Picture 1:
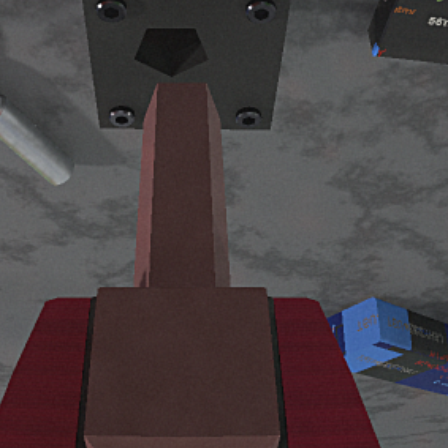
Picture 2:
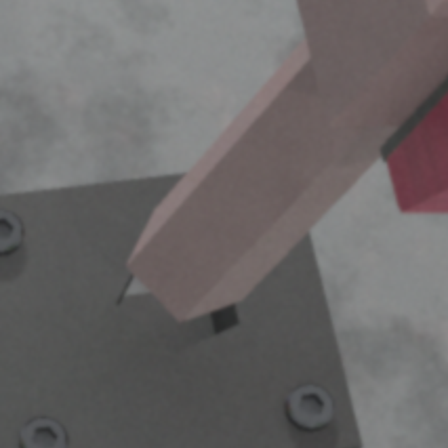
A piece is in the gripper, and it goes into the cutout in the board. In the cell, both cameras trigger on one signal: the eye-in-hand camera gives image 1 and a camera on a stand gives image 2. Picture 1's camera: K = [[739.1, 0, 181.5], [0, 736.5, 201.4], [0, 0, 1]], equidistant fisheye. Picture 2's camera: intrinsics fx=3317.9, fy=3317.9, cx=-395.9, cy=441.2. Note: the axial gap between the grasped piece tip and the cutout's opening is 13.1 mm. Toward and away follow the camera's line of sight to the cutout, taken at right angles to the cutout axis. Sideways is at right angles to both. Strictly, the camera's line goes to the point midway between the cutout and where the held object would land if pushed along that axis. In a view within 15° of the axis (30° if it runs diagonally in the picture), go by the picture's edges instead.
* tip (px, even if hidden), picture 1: (182, 108)
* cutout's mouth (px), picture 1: (171, 51)
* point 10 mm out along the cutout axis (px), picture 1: (170, 88)
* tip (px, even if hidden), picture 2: (184, 267)
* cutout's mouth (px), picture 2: (179, 296)
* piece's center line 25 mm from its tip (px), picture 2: (276, 167)
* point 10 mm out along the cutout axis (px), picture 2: (194, 259)
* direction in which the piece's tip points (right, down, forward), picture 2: [-0.26, 0.40, 0.88]
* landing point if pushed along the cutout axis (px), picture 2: (165, 315)
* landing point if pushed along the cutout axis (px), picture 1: (182, 58)

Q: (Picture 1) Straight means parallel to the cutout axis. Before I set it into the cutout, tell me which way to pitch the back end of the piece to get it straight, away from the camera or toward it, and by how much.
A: Away from the camera by 15°

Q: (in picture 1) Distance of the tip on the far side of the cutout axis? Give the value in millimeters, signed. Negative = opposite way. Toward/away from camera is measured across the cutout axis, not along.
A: 2.2

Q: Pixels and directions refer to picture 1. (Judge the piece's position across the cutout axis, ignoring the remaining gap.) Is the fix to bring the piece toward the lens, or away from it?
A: Toward the lens, 2.2 mm.

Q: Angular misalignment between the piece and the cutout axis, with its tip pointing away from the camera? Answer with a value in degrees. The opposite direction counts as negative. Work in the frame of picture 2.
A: -7

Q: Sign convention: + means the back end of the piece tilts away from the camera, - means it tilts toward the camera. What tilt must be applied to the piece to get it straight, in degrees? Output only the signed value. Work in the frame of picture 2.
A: -7

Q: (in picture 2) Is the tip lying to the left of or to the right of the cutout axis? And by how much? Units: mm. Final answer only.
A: 0.8 mm left

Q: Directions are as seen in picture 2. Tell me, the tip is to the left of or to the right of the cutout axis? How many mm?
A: 0.8 mm left
